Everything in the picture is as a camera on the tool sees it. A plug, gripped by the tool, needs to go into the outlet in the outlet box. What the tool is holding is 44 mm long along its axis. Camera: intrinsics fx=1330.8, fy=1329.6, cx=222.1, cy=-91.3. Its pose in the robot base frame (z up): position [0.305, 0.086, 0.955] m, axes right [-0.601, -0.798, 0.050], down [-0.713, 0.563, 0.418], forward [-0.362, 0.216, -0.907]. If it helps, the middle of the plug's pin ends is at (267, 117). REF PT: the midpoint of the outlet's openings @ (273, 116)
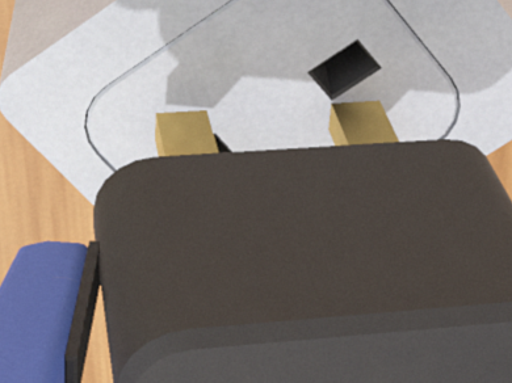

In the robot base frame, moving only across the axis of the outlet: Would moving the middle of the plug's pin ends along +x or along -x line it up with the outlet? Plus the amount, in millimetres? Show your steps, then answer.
Move right ≈ 0.7 mm, along [-0.49, -0.87, 0.00]
Move farther from the camera ≈ 1.2 mm, along [-0.87, 0.49, 0.00]
x: 0.7 × -0.49 + 1.2 × -0.87 = -1.4 mm
Answer: 1.4 mm -x

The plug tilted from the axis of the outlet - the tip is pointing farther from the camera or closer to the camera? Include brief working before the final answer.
If it were straight, the plug would be seen about 34° from end-on
It's seen about 37° from end-on
Its rear end leans 37 - 34 = 3° farther from the camera, so its tip points closer to the camera
Answer: Closer

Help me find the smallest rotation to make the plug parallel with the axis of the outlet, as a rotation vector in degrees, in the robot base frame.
[-4, 5, 0]

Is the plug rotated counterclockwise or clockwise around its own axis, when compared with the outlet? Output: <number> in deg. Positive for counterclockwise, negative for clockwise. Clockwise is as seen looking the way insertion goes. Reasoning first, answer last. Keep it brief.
Across its tip, its midline runs from (154, 124) to (377, 111)
Matched to the outlet, that would run from (178, 181) to (358, 51)
So it's rolled about 40° clockwise
Answer: -40

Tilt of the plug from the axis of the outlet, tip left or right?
Left

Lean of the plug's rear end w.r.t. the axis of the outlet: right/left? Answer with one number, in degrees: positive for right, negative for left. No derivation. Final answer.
7

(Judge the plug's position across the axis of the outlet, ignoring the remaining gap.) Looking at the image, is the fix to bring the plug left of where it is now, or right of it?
The fix is to bring it right.

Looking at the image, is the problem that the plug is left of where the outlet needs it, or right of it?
It's left of it.

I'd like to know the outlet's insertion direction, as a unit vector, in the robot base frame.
[0.00, 0.00, -1.00]

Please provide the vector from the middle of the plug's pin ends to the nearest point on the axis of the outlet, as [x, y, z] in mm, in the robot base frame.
[-1.4, 0.0, 0.0]

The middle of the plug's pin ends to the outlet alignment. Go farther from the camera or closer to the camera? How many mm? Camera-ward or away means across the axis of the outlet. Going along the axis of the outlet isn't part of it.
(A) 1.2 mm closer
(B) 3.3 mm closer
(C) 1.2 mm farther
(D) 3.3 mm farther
C

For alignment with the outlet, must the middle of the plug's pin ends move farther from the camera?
Yes

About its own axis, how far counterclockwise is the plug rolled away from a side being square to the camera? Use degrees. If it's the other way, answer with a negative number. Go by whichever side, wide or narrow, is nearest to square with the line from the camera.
-19
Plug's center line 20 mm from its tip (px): (303, 221)
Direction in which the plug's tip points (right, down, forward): [-0.17, -0.44, 0.88]
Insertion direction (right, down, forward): [-0.05, -0.42, 0.91]
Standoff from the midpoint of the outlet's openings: 1.8 mm
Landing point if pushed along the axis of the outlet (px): (266, 109)
